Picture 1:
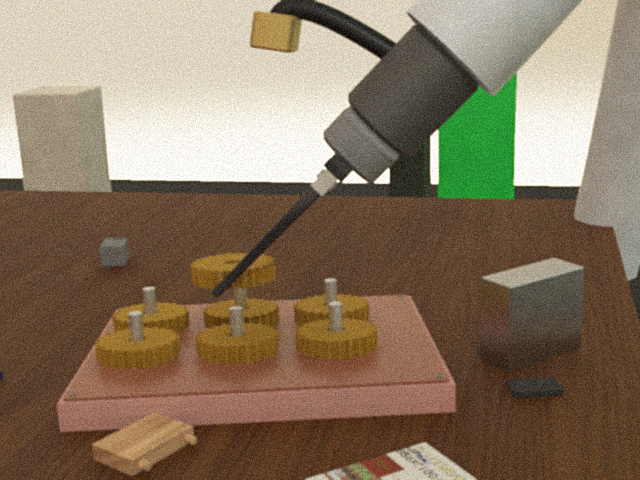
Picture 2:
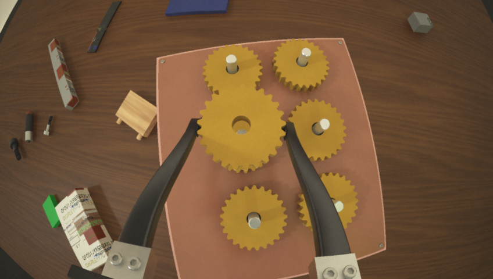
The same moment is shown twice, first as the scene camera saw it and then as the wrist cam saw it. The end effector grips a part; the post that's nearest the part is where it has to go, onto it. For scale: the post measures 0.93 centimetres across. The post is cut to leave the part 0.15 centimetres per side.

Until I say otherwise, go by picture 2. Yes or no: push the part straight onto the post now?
Yes. It's lined up and straight, so push it straight on.
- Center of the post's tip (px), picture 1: (235, 307)
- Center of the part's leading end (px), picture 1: (233, 279)
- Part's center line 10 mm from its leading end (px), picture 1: (233, 265)
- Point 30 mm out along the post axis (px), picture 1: (233, 265)
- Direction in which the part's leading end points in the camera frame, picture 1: [0.04, 0.98, 0.20]
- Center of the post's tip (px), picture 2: (242, 135)
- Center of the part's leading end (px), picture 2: (241, 129)
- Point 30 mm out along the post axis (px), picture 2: (241, 125)
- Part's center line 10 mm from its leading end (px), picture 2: (241, 125)
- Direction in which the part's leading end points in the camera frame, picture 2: [-0.01, 0.18, 0.98]
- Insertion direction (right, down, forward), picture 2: [-0.01, 0.18, 0.98]
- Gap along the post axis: 20.2 mm
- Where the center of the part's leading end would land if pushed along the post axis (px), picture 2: (242, 135)
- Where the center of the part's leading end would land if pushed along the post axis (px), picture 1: (235, 307)
